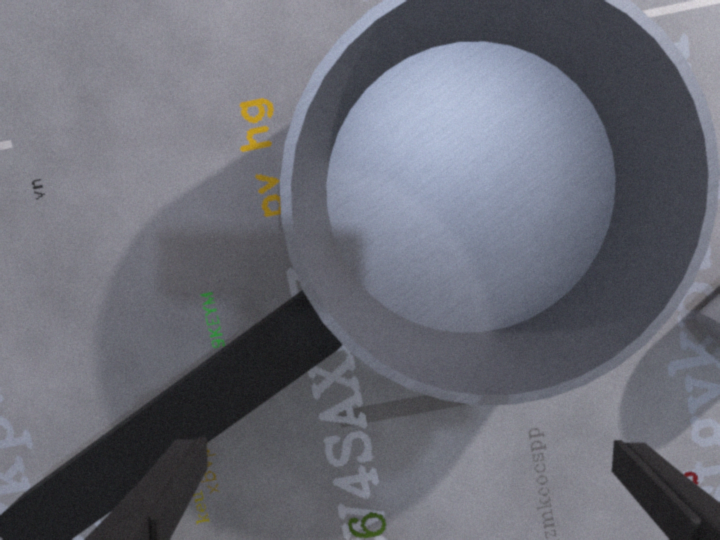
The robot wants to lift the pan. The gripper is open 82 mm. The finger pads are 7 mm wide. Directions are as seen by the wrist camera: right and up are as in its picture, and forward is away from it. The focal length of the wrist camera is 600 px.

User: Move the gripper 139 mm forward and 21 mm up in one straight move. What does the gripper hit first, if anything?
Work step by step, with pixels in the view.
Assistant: Path of the gripper's tip: [409, 453] to [384, 306]
Height above the table: 129 mm to -12 mm
After 79 mm, a finger hits the pan at [266, 335].
Answer: The pan

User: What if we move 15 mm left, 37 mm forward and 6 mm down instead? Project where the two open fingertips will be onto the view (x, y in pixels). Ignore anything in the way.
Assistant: [184, 432] and [495, 435]

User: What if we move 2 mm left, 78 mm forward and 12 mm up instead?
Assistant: [260, 344] and [506, 345]

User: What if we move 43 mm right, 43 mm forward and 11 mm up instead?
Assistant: [402, 366] and [701, 368]
